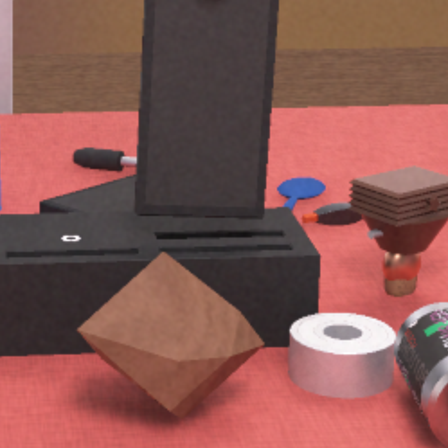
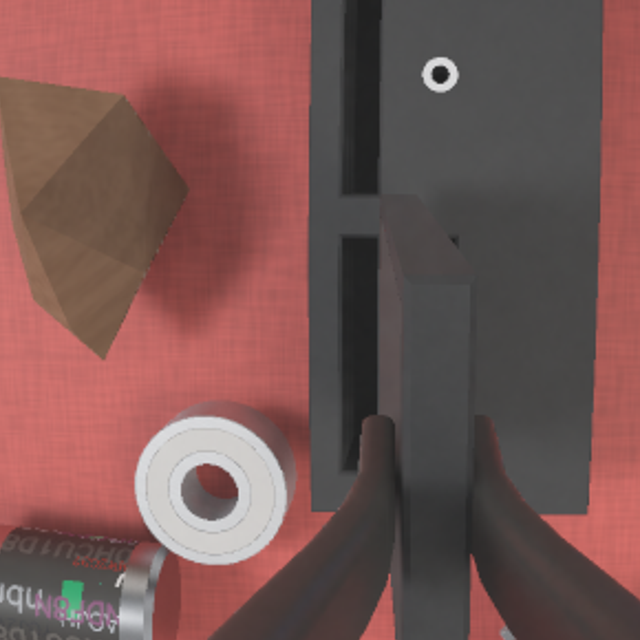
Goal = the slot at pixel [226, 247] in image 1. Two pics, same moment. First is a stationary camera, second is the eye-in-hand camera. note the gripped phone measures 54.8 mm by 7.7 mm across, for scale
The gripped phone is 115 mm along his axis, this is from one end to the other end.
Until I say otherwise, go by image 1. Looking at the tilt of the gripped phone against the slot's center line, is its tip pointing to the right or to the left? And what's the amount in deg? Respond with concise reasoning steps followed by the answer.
Tip at (198, 215)
50 mm back along its center line: (205, 99)
If it were straight, that would be at (200, 100)
The difference has a component of 5.3 px to the right
At about 2.41 px/mm, that's 5.3 / 2.41 = 2.2 mm
Its rear end leans asin(2.2 / 50) = 3° that way, so its tip points to the left
Answer: left, 3°

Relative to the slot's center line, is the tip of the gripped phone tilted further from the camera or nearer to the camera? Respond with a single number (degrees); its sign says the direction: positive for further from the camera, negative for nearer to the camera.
-5

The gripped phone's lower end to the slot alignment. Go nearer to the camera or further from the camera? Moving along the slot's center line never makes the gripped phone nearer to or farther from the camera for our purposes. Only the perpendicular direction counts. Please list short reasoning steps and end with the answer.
Tip at (198, 215), slot at (226, 247)
Gap along the axis ≈ 11.6 mm
Pushed straight in, it lands at (198, 241)
Its miss has a component of 5.8 px further from the camera
Scale that way ≈ 0.77 px/mm
Offset = 5.8 / 0.77 = 7.5 mm
Answer: nearer
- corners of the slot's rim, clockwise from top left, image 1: (159, 246), (288, 242), (292, 249), (161, 252)
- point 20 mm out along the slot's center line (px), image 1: (226, 202)
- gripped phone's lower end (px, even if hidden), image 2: (397, 319)
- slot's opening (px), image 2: (359, 357)
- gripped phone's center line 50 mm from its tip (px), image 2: (408, 376)
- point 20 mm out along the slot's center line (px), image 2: (351, 374)
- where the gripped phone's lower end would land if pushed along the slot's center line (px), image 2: (399, 312)
